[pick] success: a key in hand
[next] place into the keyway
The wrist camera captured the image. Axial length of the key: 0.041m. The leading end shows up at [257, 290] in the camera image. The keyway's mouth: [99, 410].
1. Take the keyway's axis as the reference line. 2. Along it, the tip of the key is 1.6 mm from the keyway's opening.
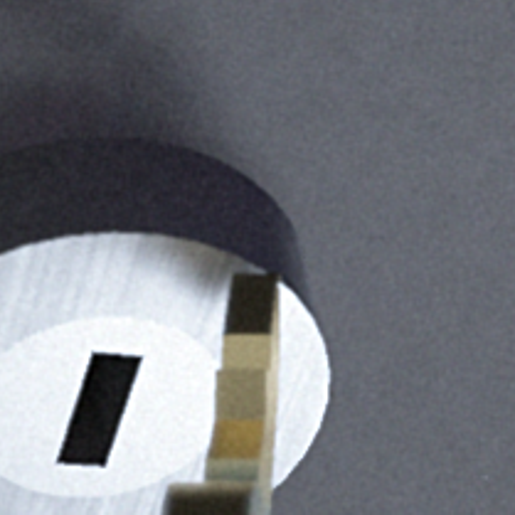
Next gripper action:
Swing the key's tail end 11° to the right and 4° further from the camera, pivoting on its leading end. Turn it 18° clockwise, as seen from its tail end. Shift the key 9.7 mm to the left and 9.1 mm further from the camera. Then guide it straight in.
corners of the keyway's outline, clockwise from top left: [91, 349], [145, 354], [106, 467], [54, 463]
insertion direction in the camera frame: [-0.19, -0.53, 0.83]
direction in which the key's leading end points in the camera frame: [0.00, -0.48, 0.88]
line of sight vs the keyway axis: 48°
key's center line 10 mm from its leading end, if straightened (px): [282, 428]
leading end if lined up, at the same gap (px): [100, 430]
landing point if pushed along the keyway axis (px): [253, 271]
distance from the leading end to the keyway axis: 13.3 mm
